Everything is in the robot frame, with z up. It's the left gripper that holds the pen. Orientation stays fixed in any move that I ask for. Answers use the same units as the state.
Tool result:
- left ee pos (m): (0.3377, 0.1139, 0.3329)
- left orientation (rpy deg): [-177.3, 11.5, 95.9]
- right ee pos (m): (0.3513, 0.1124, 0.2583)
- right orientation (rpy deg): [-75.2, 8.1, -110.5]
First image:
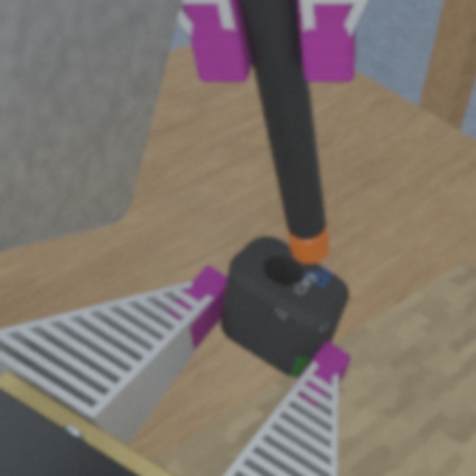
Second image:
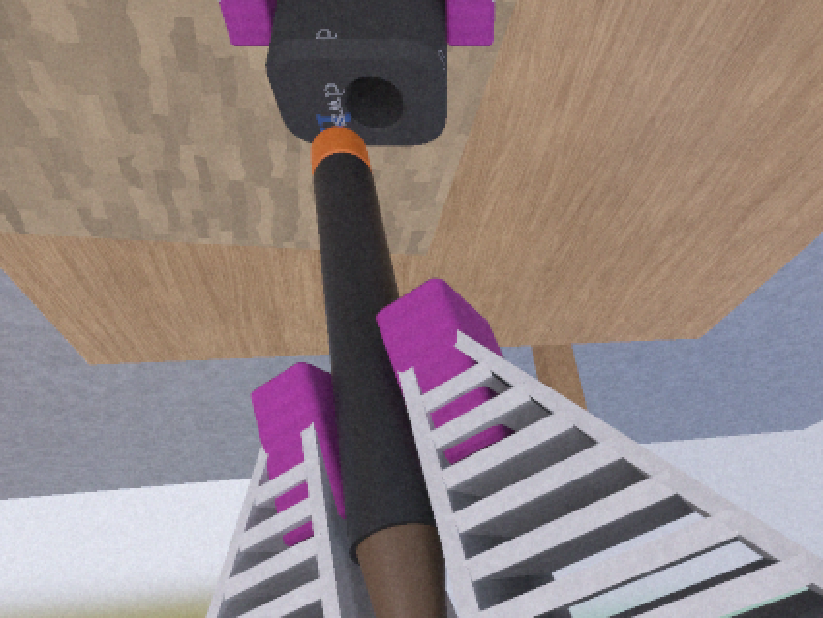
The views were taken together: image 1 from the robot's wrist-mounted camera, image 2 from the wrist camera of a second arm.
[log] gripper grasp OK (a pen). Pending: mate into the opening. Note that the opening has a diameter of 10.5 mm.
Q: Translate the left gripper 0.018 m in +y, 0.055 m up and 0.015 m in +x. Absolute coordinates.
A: (0.3527, 0.1319, 0.3879)
